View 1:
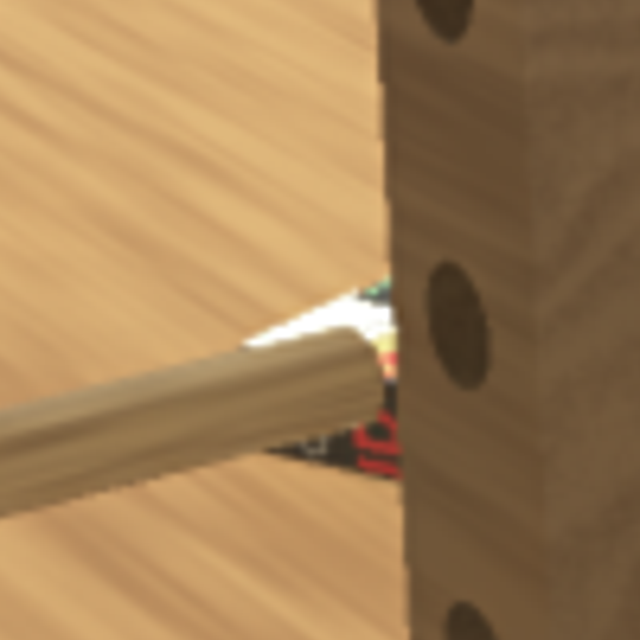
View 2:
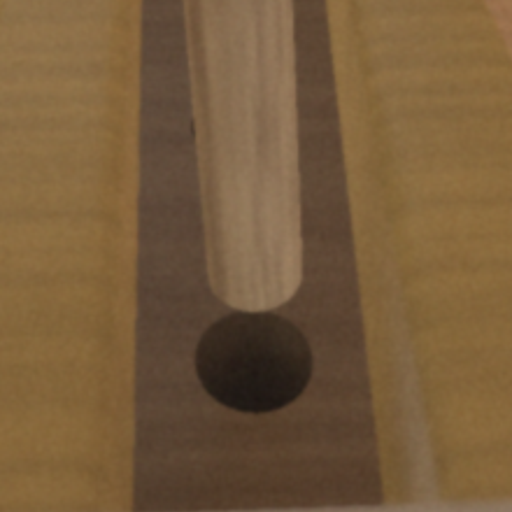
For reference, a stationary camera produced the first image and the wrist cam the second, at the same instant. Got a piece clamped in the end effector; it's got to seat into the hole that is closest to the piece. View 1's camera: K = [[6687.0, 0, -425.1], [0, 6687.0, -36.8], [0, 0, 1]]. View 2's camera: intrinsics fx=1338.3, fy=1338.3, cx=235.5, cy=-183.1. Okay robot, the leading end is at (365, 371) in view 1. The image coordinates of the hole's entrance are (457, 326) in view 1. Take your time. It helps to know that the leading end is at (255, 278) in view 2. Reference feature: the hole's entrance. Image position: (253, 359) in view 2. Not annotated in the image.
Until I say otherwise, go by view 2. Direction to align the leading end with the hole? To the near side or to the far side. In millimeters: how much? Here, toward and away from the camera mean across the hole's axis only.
near side, 2 mm
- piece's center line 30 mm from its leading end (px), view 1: (36, 454)
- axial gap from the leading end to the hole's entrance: 8 mm
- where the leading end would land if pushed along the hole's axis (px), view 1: (459, 351)
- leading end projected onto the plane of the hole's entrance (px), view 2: (252, 339)
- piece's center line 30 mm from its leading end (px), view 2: (238, 18)
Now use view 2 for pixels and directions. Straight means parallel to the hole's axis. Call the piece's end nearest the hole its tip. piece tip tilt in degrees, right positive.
4
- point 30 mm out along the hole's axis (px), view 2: (266, 120)
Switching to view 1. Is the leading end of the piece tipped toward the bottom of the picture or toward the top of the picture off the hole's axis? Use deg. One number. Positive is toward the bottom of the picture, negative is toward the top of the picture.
-2
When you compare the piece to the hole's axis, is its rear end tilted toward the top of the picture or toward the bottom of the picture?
down
